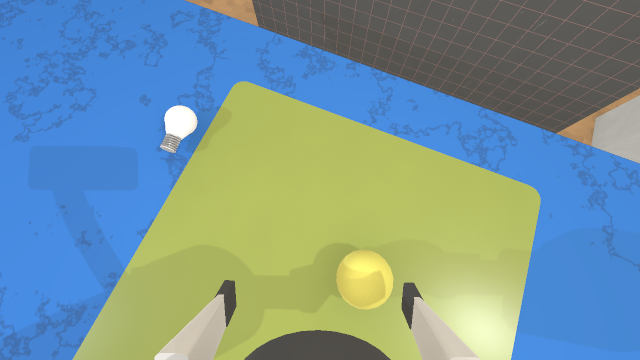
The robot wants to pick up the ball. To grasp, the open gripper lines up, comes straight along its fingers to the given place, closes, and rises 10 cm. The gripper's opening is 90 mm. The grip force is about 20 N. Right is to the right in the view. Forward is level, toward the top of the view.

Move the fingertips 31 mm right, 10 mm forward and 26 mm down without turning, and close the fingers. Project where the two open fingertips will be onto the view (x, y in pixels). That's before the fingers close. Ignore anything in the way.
[296, 272] and [437, 273]

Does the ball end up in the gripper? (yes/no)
yes

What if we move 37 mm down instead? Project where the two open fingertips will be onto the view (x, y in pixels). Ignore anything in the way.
[252, 287] and [386, 289]
